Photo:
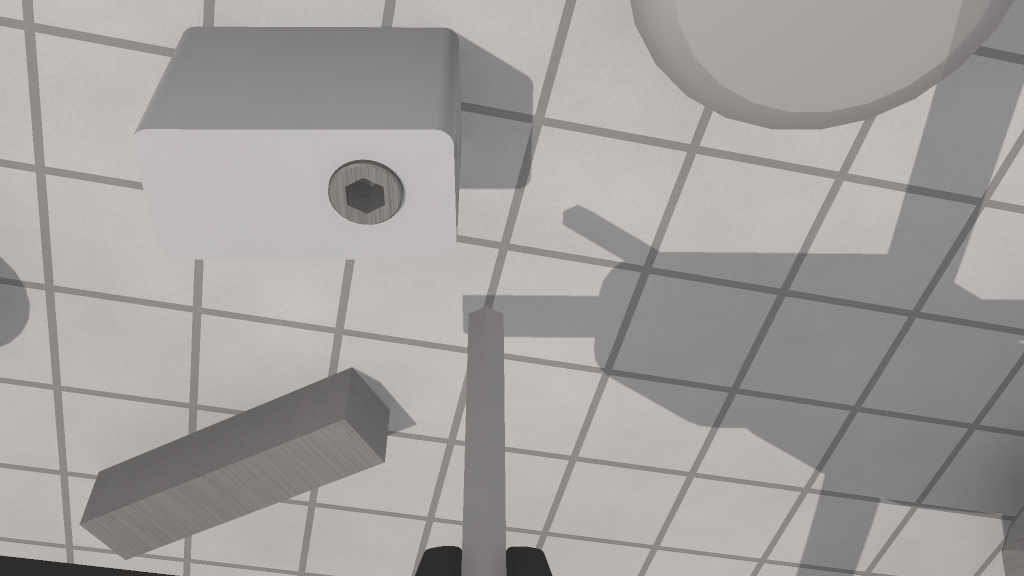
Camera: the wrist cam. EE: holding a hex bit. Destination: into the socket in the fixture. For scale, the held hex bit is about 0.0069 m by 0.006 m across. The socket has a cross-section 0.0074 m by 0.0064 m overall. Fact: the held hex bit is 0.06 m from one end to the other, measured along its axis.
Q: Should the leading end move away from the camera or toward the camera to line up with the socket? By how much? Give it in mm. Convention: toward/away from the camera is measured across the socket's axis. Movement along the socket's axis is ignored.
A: 16.6 mm toward
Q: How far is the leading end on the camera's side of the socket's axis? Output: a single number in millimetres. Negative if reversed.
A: -16.6
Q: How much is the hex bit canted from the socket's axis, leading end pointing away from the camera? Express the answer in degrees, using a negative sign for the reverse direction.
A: 0
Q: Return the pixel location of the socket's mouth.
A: (365, 196)
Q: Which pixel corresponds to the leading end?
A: (486, 319)
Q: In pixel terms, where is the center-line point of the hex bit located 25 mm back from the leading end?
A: (485, 427)
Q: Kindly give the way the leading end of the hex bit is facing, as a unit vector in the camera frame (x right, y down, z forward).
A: [-0.01, -0.64, 0.77]
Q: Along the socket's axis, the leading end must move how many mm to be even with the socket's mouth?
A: 10.2 mm
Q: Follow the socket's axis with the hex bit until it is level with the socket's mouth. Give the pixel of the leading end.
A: (486, 282)
